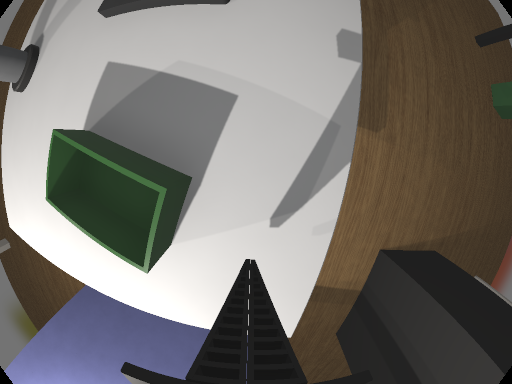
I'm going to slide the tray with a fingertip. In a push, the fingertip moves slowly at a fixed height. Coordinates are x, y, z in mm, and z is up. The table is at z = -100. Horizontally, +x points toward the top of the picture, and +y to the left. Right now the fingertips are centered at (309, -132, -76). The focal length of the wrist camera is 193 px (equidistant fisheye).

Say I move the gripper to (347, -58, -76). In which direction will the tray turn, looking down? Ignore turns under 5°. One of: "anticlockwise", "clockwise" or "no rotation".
no rotation

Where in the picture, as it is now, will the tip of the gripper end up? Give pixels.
(155, 217)
